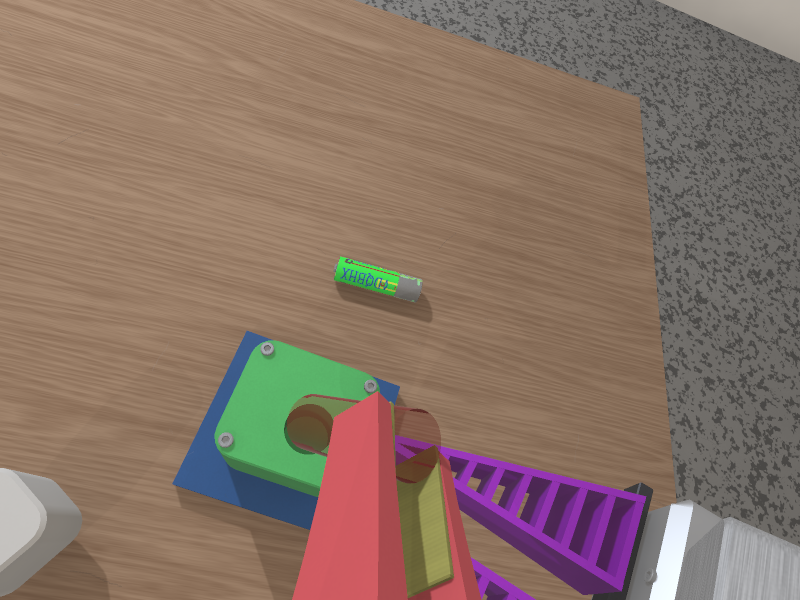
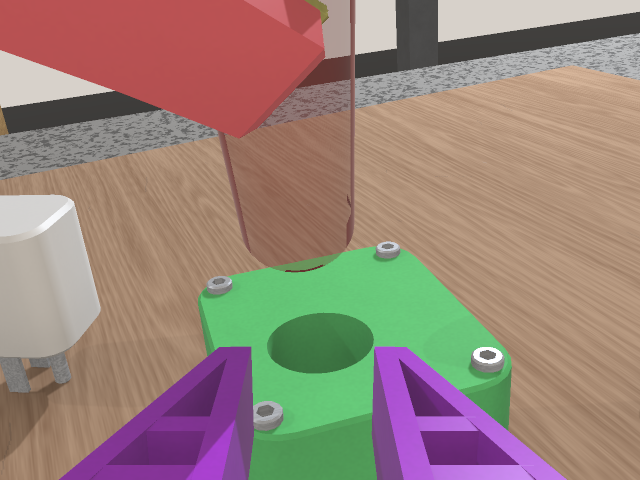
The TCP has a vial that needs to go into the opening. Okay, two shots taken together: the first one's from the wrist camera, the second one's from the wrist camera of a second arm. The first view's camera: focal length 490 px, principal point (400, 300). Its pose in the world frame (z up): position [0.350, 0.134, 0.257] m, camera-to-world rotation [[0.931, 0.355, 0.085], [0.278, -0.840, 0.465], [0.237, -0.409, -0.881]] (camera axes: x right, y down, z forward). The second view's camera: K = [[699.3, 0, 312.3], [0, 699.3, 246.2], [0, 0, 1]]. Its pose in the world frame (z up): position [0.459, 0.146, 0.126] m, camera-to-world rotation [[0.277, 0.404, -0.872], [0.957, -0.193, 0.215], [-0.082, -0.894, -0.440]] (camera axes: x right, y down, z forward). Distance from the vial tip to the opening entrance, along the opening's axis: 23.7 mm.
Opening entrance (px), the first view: (309, 428)
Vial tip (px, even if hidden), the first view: (310, 421)
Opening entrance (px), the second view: (320, 341)
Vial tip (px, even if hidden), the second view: (297, 227)
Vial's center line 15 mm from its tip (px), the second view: (291, 172)
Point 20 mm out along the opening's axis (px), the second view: (311, 246)
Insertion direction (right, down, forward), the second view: [0.08, 0.89, 0.44]
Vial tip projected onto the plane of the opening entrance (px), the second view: (309, 341)
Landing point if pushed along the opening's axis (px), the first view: (306, 432)
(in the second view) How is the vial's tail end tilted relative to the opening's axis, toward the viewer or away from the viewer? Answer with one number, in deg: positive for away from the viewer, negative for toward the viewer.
-31
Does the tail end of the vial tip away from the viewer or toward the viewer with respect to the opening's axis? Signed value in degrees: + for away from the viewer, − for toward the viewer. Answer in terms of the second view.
-31
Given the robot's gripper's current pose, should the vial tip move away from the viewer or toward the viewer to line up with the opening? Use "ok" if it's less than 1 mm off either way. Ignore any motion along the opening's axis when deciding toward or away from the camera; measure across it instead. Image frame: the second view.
ok
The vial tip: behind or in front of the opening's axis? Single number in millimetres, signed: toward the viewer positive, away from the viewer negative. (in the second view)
-0.4
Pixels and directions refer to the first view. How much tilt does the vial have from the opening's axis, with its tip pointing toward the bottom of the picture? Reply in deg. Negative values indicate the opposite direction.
-15
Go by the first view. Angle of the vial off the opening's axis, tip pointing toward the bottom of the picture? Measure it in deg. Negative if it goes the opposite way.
-15
